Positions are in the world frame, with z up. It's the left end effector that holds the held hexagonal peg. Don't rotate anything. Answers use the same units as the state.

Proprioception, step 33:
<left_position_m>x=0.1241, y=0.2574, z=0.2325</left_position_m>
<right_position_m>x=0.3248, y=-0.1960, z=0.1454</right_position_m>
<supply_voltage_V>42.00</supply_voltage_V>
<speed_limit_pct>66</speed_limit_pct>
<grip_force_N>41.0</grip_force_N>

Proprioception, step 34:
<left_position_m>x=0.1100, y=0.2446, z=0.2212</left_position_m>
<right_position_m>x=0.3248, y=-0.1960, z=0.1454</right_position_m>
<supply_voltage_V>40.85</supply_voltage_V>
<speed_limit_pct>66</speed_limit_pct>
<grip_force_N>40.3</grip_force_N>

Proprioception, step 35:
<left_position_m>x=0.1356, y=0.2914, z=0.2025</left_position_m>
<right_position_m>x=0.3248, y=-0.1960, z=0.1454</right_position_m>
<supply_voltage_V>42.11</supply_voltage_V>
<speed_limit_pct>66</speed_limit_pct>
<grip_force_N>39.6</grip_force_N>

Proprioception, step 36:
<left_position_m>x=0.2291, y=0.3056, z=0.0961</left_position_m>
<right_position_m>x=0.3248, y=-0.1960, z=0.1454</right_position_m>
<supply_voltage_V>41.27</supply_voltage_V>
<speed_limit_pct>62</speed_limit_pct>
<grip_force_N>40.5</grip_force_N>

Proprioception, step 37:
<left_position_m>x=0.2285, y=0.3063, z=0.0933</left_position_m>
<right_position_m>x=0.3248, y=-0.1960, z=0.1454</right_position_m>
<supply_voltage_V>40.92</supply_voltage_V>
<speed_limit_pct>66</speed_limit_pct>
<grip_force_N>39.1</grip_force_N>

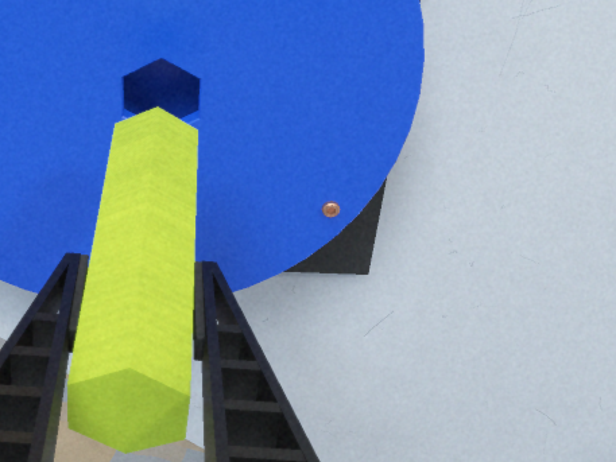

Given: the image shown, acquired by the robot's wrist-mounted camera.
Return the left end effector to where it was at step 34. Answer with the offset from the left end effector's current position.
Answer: x=-0.1185, y=-0.0617, z=0.1279
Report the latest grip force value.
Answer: 39.1 N
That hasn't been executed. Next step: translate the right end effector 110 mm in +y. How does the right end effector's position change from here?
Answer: x=0.0000, y=0.1100, z=0.0000
